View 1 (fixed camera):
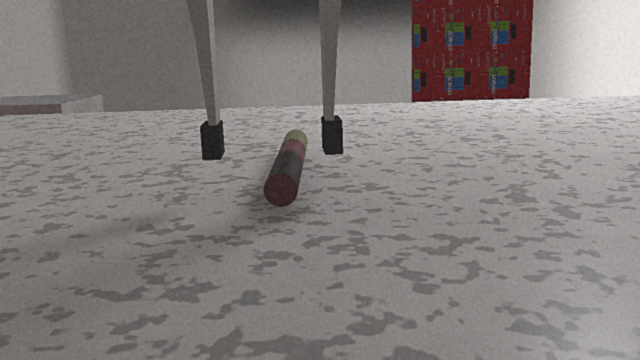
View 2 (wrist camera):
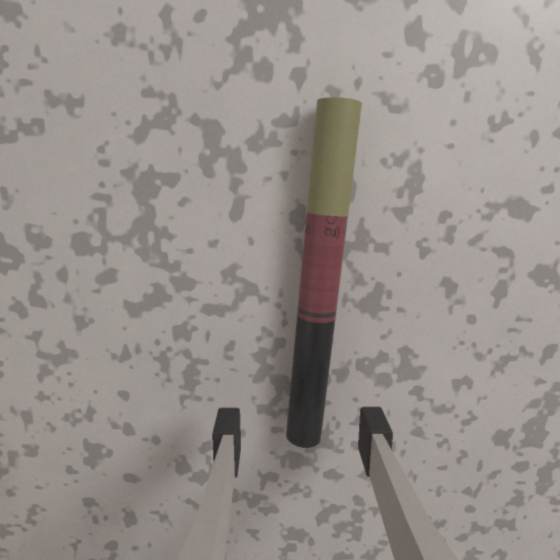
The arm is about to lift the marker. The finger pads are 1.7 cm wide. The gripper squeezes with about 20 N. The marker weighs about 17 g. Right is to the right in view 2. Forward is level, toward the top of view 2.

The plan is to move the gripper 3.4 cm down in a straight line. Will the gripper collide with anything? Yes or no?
Yes
